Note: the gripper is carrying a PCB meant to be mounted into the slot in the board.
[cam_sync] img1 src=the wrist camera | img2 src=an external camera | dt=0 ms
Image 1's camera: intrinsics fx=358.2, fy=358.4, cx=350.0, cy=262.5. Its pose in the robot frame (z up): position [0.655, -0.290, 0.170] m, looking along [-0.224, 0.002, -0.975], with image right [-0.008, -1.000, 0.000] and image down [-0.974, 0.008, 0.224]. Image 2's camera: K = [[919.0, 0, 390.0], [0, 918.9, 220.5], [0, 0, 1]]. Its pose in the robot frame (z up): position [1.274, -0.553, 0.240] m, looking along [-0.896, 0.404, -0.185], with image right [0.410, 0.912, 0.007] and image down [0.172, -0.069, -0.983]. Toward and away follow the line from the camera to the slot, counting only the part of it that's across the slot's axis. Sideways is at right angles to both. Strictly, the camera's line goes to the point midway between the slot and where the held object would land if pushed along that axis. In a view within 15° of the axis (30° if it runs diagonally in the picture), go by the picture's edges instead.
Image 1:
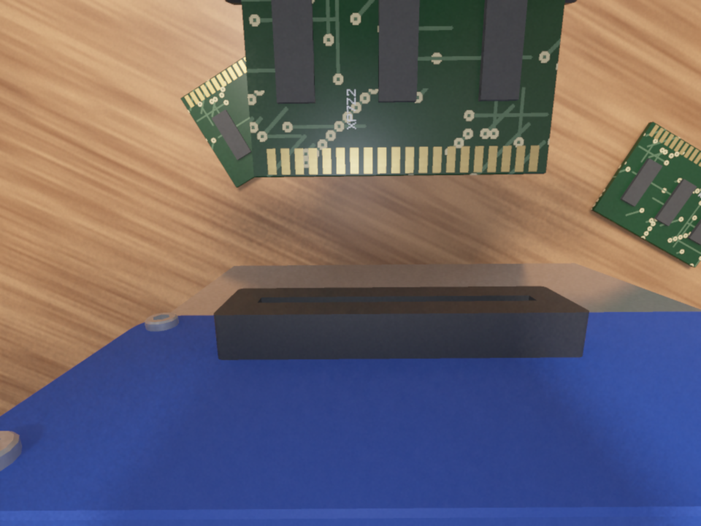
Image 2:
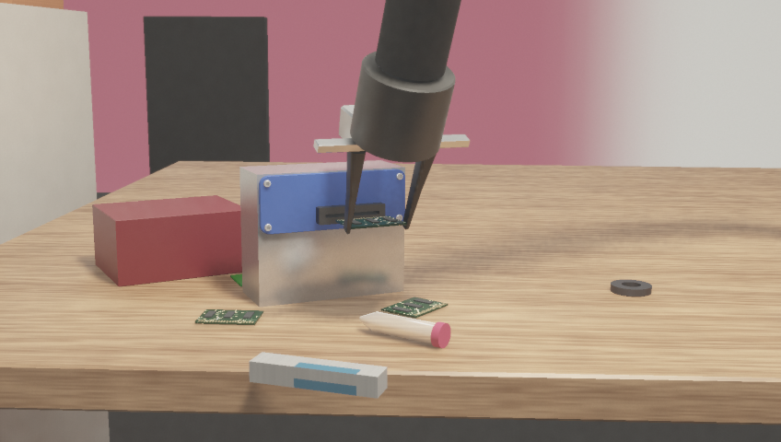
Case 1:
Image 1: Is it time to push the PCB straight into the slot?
Yes. It's lined up and straight, so push it straight in.
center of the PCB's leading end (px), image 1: (399, 175)
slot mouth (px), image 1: (396, 298)
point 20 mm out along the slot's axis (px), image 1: (398, 169)
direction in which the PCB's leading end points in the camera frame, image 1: [0.01, 0.97, 0.23]
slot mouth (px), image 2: (352, 214)
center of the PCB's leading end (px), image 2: (362, 218)
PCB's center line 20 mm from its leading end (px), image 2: (373, 223)
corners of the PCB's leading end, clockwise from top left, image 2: (335, 219), (388, 215), (388, 217), (335, 221)
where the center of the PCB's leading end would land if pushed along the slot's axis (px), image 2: (352, 214)
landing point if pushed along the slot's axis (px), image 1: (396, 298)
